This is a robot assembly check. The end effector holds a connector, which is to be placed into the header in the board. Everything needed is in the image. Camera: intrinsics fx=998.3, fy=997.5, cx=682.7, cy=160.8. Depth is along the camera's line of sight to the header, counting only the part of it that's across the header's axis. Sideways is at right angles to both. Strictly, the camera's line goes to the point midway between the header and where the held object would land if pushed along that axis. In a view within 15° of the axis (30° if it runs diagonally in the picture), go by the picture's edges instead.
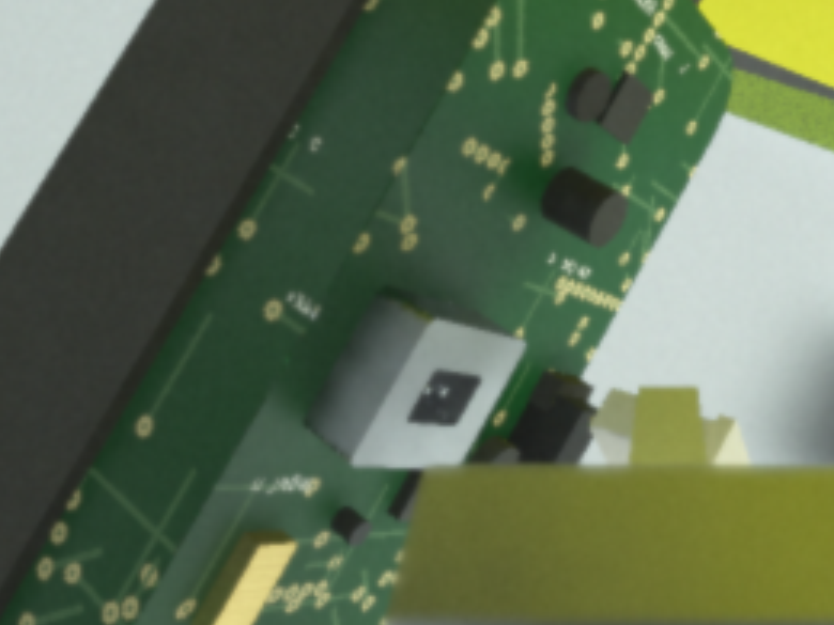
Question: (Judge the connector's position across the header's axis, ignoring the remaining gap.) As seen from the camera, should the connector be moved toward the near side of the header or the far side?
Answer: near

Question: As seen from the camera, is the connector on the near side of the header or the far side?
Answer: far

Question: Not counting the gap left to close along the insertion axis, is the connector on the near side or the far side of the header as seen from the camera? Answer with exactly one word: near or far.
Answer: far

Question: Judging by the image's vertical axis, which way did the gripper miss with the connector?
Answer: Up

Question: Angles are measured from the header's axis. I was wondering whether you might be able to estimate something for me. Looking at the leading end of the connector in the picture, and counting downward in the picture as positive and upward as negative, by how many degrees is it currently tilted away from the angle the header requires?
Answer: +12°

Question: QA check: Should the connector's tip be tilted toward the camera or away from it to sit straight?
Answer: The tip should be tilted 8° toward the camera.

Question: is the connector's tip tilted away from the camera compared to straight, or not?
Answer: yes

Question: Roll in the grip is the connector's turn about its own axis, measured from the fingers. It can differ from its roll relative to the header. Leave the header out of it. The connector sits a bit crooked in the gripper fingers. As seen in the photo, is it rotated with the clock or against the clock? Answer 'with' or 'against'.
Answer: against

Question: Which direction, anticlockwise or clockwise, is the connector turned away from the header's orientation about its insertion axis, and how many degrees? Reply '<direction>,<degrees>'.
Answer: clockwise,30

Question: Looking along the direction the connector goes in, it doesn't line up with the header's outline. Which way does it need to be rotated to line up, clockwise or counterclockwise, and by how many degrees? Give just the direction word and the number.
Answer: counterclockwise 30

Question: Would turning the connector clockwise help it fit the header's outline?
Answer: No.
